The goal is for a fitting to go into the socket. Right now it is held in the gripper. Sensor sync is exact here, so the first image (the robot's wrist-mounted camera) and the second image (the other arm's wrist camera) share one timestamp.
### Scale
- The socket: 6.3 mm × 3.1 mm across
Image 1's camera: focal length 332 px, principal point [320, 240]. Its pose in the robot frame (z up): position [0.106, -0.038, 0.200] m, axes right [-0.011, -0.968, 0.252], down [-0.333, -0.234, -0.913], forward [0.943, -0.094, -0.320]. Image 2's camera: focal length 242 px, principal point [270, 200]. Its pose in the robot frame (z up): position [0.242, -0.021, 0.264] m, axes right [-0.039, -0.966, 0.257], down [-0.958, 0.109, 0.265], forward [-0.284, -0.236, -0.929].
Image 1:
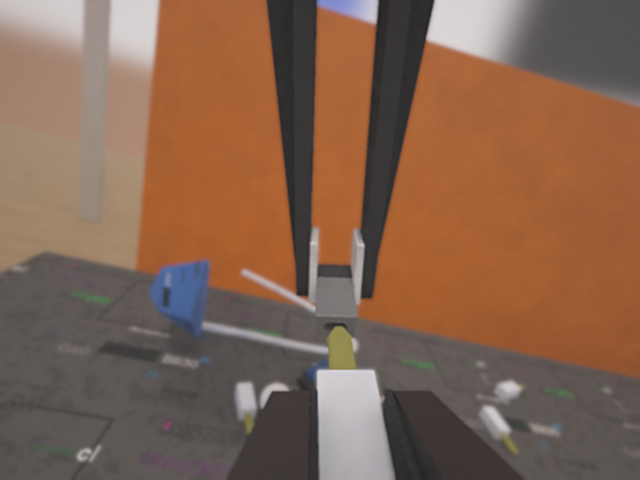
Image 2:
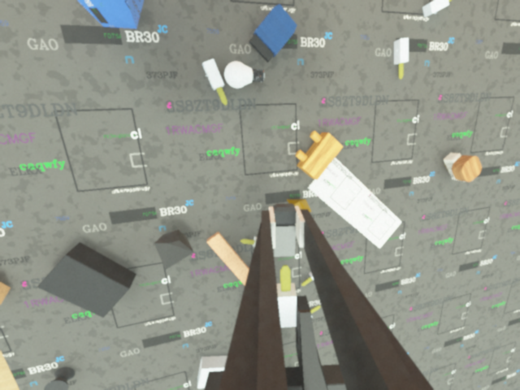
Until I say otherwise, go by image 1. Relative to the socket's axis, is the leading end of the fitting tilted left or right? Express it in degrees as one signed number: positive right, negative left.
-2
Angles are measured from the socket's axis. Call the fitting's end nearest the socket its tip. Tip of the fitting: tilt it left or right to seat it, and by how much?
Right by 2°
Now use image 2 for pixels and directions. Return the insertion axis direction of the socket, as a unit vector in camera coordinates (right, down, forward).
[-0.01, -0.92, -0.39]
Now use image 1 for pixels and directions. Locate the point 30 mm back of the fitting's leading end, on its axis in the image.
[351, 461]
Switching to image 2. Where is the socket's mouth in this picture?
[283, 252]
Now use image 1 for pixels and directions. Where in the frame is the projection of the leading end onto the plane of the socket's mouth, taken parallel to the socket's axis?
[338, 314]
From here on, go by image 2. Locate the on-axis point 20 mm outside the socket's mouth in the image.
[283, 282]
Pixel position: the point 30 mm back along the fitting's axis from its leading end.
[286, 307]
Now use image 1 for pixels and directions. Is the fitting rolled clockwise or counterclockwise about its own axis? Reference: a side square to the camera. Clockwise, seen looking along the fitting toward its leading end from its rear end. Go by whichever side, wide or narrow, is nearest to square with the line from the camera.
clockwise
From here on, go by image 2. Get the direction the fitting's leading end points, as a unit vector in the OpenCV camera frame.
[-0.04, -0.91, -0.40]
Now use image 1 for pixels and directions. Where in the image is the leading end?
[338, 328]
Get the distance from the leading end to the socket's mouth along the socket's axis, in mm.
5.1 mm
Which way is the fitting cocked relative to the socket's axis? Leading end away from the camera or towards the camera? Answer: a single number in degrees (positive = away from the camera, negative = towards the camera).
-1
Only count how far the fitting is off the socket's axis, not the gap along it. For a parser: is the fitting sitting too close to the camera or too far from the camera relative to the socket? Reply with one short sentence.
It is too close to the camera.
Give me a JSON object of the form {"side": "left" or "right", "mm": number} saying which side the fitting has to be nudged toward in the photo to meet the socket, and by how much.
{"side": "left", "mm": 0.8}
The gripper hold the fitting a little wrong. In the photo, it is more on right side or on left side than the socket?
Right side
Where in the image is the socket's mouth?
[335, 327]
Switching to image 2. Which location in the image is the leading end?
[285, 265]
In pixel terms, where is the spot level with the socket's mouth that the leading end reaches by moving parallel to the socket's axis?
[285, 257]
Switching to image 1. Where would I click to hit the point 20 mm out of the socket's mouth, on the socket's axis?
[338, 394]
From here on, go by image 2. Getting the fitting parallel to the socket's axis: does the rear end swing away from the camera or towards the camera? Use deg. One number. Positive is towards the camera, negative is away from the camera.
1
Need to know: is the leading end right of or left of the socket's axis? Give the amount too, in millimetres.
right, 0.8 mm
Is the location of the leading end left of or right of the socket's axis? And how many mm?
right, 0.8 mm
